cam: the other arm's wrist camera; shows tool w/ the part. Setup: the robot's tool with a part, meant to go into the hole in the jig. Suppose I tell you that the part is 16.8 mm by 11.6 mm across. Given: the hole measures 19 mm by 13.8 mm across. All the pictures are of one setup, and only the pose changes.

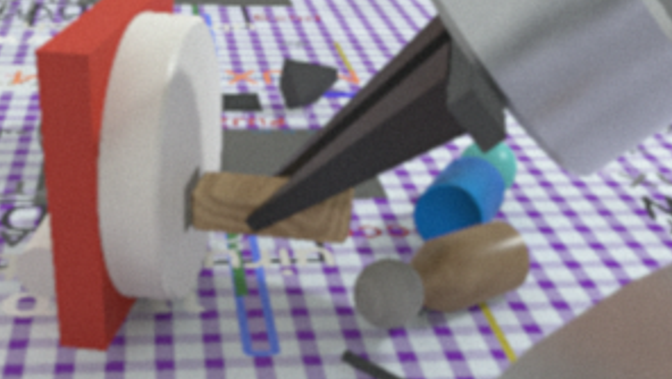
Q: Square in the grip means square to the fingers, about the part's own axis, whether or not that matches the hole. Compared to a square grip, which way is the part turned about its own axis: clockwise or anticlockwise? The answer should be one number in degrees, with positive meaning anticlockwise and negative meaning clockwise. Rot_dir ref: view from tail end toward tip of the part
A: 0
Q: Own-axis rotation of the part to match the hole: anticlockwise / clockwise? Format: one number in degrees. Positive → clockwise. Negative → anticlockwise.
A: 0
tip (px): (197, 199)

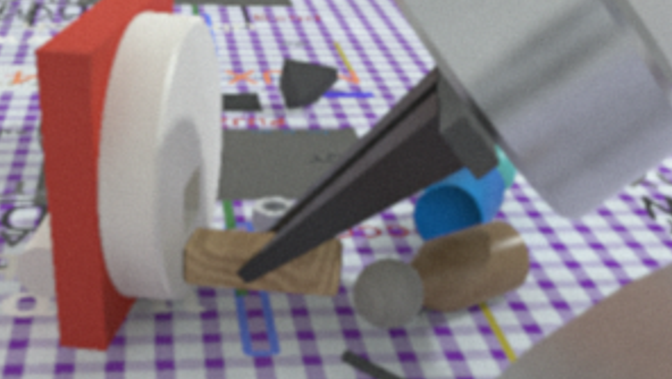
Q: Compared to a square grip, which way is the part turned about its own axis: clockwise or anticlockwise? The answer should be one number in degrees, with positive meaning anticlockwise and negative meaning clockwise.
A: 2
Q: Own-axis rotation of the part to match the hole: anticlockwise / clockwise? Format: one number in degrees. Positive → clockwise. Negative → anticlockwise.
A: -6
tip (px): (189, 255)

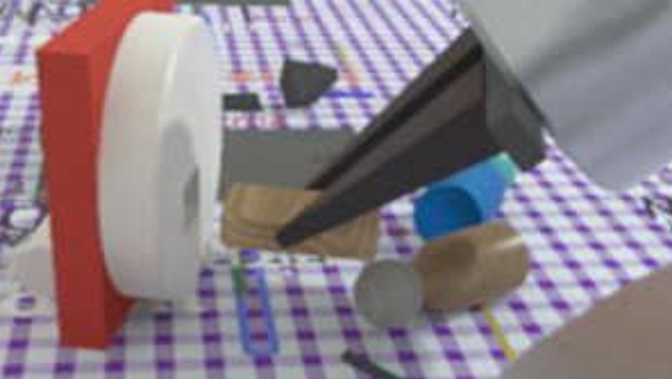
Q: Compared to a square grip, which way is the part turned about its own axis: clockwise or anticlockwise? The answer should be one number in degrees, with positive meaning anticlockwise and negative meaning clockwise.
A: 8
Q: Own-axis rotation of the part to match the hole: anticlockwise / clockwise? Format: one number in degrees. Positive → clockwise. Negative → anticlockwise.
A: 8
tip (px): (225, 214)

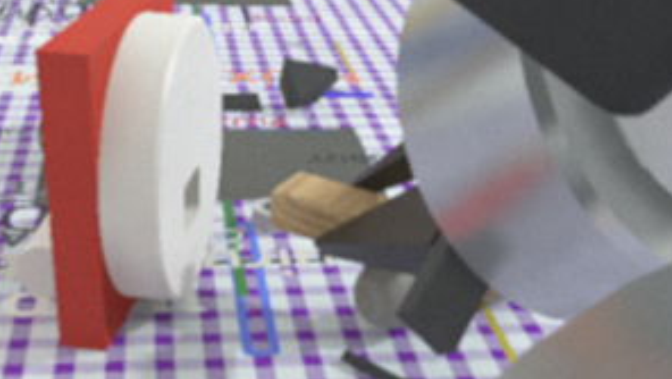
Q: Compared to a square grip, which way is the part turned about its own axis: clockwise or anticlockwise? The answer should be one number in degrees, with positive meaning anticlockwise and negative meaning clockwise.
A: -26
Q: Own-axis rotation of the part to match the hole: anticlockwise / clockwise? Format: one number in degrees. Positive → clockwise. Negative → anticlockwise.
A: 1
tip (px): (283, 198)

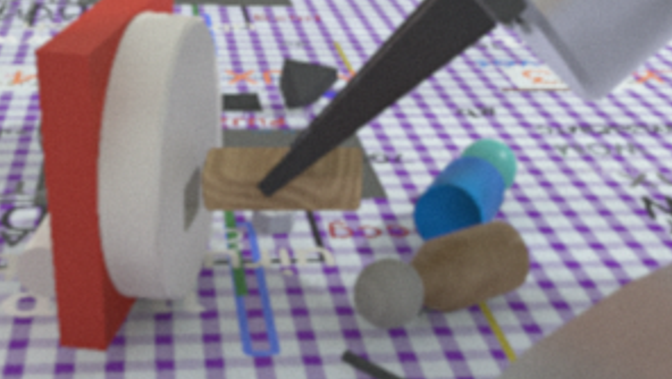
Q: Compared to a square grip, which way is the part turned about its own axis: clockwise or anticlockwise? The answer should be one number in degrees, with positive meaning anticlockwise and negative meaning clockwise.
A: 19
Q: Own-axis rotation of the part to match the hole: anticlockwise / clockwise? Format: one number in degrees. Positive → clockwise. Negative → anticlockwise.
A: 7
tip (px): (205, 178)

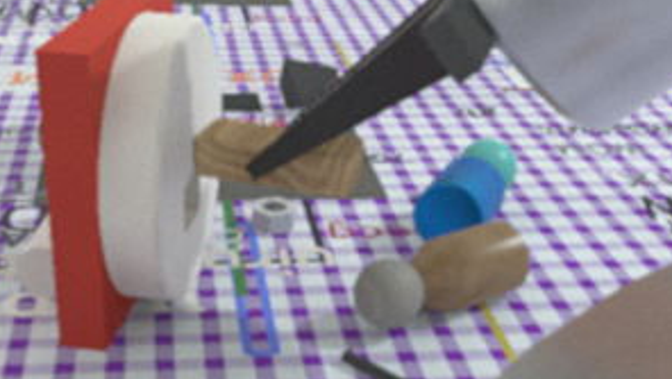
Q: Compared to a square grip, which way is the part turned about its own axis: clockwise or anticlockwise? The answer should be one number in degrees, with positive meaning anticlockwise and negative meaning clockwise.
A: 0
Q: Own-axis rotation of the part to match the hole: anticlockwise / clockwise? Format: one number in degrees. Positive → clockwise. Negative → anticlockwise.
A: -1
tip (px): (203, 145)

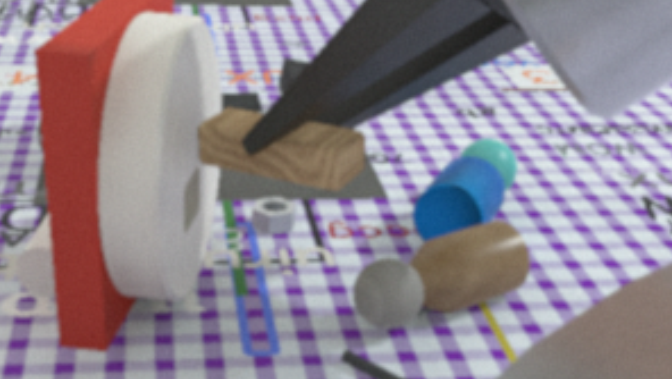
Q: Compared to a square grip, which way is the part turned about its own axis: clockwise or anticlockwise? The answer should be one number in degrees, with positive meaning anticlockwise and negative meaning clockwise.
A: 22
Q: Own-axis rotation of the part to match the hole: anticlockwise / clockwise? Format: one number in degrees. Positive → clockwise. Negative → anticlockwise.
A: 1
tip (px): (212, 135)

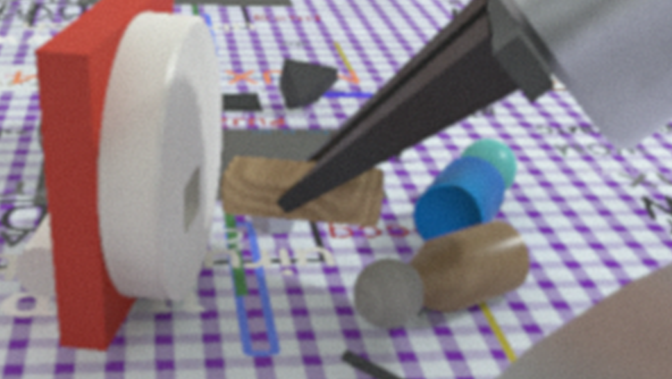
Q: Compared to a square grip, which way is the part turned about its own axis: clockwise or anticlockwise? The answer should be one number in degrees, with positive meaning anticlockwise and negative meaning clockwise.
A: 2
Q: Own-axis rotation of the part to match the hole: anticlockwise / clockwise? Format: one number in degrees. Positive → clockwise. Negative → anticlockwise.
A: -3
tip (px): (227, 184)
